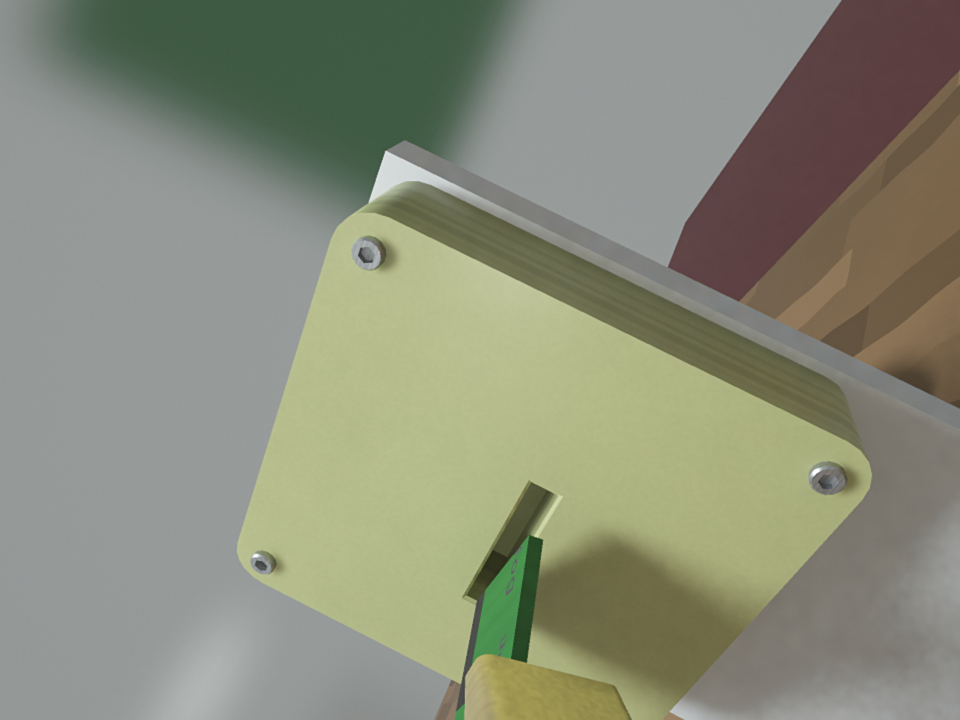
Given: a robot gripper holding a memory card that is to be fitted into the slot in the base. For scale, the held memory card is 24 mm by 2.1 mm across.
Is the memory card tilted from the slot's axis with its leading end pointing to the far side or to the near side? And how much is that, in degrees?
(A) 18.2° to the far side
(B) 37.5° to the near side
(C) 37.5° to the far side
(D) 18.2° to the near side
D
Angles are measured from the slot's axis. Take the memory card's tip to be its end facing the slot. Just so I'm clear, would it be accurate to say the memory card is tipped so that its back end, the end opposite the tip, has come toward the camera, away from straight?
No
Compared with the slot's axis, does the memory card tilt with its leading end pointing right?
No
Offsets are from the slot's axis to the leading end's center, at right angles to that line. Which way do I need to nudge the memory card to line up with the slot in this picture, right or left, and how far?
Left, 0.8 mm
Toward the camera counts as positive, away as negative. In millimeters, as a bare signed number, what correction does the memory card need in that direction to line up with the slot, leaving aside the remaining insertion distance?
0.7
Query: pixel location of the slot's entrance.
(509, 550)
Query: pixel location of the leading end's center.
(507, 571)
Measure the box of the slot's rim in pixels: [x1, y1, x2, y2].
[465, 484, 558, 609]
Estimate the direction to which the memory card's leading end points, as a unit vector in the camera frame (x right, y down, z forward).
[0.17, -0.72, 0.67]
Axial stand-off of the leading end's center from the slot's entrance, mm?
3.6 mm
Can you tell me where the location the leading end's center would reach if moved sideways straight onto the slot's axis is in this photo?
(503, 566)
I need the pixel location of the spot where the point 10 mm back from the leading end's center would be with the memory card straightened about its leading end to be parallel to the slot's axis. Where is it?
(491, 621)
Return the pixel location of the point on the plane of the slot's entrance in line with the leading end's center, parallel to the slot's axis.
(512, 555)
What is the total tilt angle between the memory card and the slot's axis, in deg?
19.8°
